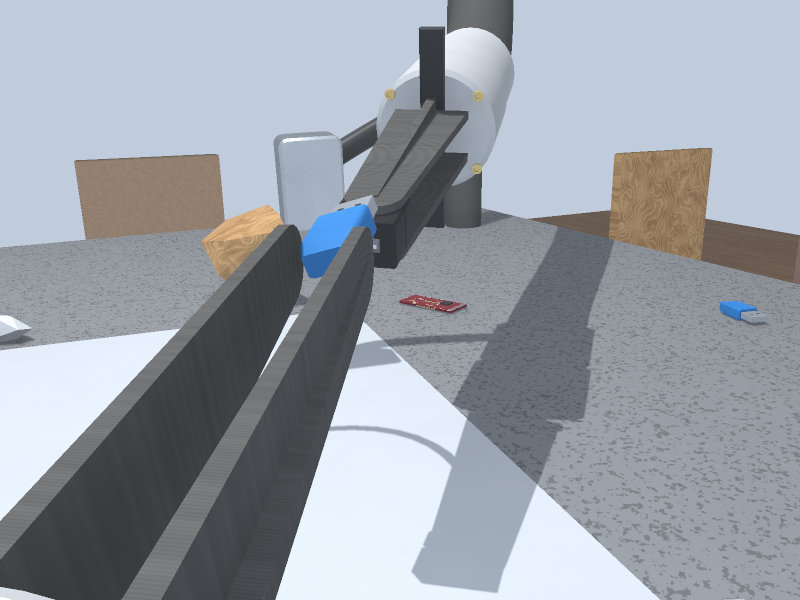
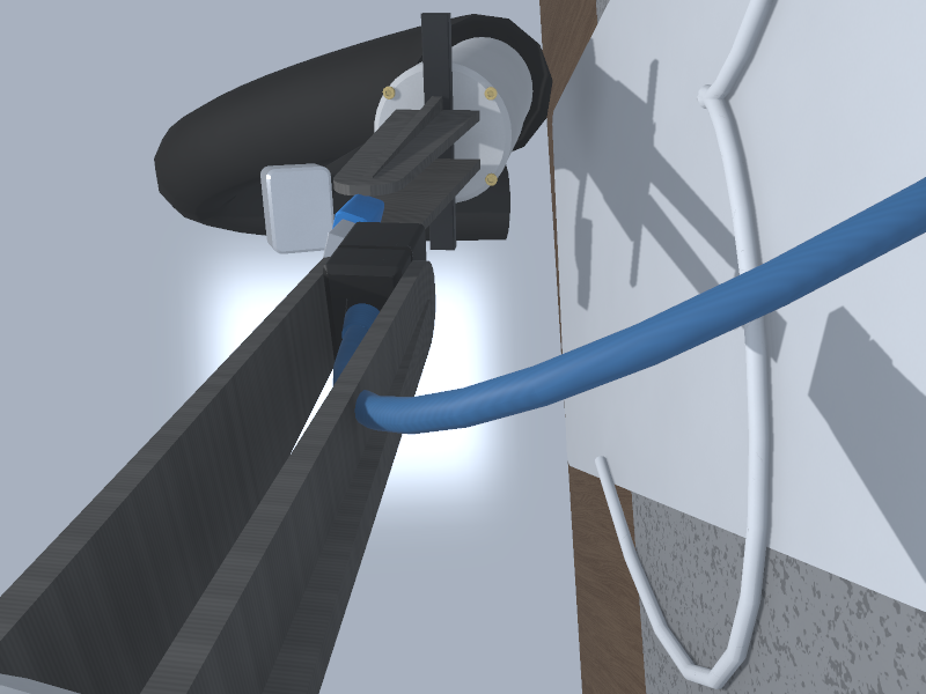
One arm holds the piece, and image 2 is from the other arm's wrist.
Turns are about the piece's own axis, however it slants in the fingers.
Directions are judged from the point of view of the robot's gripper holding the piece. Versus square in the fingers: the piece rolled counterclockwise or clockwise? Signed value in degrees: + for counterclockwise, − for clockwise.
17

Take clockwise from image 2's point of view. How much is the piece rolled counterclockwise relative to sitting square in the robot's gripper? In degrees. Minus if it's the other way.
-17

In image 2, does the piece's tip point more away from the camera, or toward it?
toward

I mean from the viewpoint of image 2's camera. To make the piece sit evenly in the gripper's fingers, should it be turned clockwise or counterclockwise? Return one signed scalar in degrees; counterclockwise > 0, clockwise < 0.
17
